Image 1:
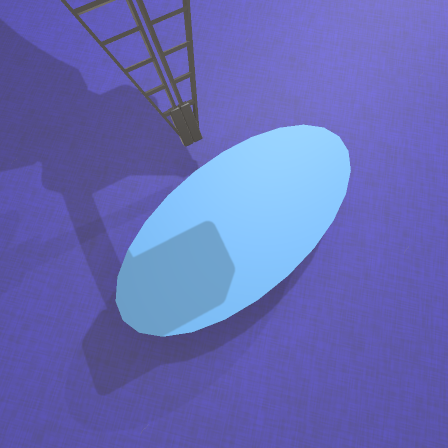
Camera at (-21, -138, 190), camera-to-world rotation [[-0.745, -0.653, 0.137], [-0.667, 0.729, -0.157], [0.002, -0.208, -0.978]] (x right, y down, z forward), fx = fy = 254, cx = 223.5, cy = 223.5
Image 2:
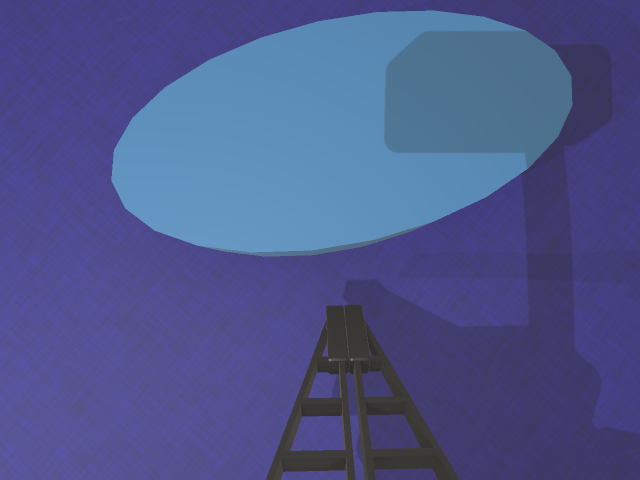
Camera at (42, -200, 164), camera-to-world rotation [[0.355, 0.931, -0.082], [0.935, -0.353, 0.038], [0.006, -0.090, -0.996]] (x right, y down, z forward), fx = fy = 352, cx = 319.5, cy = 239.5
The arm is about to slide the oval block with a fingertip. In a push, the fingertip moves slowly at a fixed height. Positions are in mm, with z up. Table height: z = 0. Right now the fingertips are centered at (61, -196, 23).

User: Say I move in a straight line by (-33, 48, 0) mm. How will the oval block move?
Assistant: It slides, and turns counterclockwise by about 15° (seen from above).

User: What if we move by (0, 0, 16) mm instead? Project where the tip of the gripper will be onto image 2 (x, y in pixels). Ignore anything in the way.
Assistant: (348, 316)

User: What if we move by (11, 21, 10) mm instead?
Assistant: (410, 323)

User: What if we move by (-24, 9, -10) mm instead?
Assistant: (342, 248)

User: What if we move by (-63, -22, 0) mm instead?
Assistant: (238, 184)

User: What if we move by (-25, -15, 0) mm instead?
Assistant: (287, 266)

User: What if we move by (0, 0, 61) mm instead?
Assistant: (363, 342)
